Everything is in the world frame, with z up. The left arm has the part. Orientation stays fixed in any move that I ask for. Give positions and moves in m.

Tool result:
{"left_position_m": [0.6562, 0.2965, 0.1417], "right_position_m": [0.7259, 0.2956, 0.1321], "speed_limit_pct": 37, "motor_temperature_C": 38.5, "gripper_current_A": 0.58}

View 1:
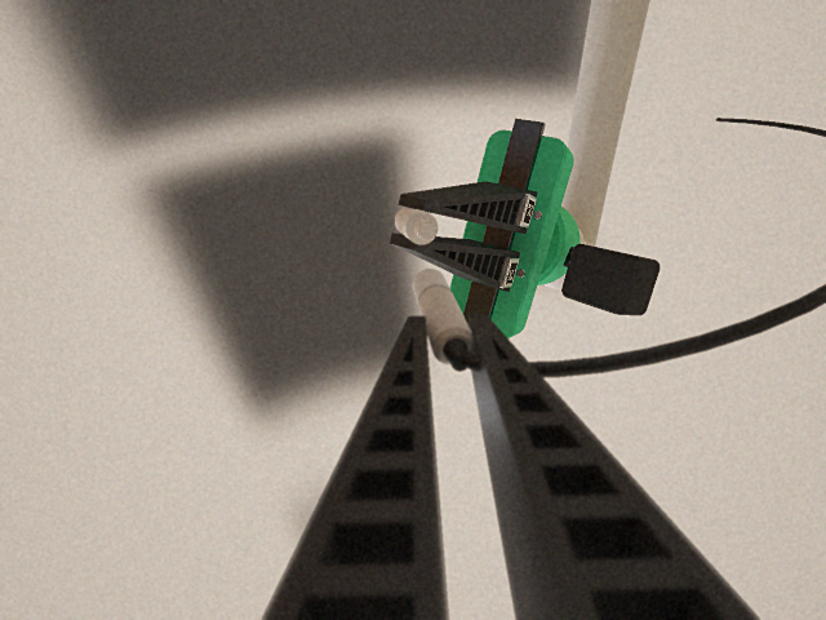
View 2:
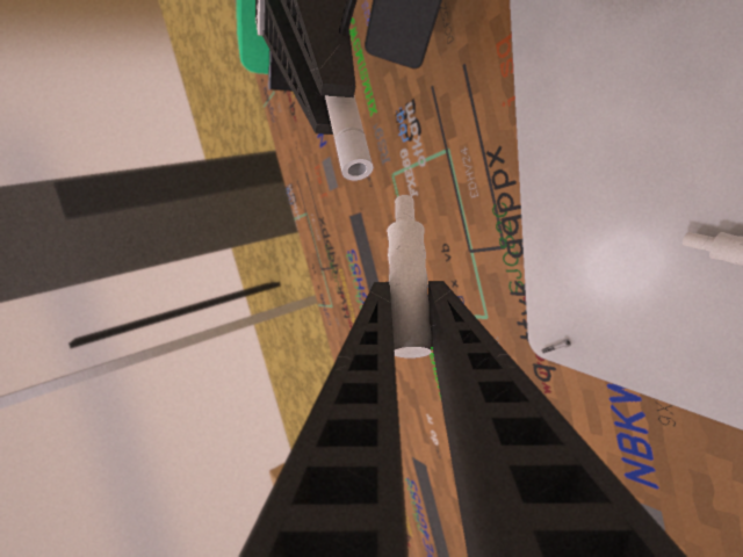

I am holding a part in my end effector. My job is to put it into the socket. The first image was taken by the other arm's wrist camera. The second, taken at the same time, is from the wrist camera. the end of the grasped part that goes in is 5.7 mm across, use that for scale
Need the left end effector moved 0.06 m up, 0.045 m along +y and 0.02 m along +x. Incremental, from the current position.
[0.0200, 0.0450, 0.0600]
